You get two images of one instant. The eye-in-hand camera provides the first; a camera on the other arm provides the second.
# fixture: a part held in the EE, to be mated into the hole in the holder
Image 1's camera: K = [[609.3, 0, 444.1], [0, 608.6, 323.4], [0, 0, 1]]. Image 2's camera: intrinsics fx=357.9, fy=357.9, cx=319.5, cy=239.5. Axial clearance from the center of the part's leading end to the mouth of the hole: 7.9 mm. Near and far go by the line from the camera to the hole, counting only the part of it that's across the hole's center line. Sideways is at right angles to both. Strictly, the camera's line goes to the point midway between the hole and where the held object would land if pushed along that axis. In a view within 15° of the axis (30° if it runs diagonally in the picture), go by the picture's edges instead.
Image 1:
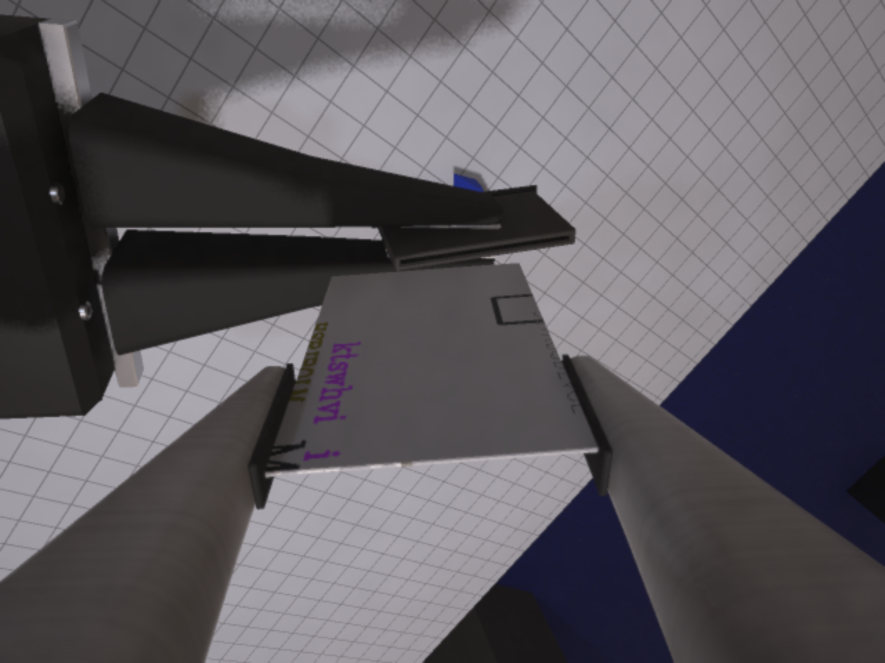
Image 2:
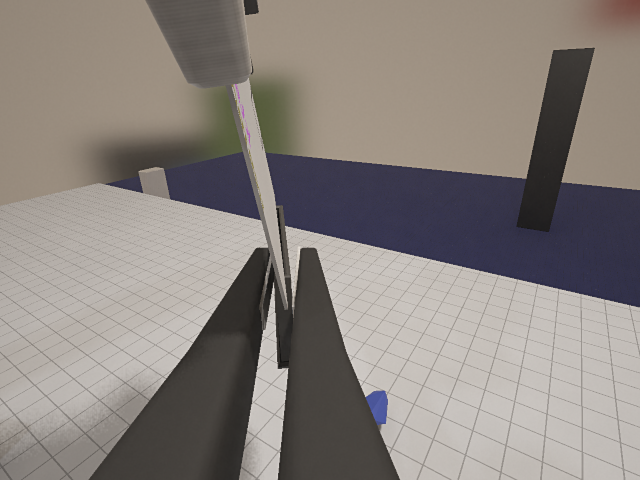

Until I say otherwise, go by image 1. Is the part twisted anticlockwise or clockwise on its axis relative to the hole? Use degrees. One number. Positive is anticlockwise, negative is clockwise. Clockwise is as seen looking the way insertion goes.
0.8

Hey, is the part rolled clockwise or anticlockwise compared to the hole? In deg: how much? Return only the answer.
anticlockwise, 0.8 deg

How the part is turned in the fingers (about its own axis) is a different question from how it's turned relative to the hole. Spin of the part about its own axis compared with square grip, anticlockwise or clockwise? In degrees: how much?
anticlockwise, 2.7 deg

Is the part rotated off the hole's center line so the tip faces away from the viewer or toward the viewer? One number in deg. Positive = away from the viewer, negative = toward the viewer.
11.9

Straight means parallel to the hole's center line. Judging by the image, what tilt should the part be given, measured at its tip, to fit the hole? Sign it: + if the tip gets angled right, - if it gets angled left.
-7.7°

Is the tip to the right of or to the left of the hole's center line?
left

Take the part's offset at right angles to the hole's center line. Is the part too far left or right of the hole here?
left
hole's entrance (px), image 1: (488, 250)
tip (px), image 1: (425, 270)
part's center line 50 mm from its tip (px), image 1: (428, 354)
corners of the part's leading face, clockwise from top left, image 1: (336, 275), (514, 262), (514, 265), (337, 278)
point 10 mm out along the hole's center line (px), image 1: (499, 264)
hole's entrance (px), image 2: (279, 234)
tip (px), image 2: (278, 242)
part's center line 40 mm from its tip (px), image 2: (249, 119)
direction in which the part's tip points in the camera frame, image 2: [0.10, 0.75, 0.65]
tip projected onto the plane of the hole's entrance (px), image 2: (280, 264)
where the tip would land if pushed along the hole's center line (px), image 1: (419, 258)

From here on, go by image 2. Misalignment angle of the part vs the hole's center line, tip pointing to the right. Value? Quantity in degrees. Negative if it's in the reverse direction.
6.9

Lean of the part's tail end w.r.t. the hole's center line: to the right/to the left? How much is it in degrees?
left, 6.9 deg
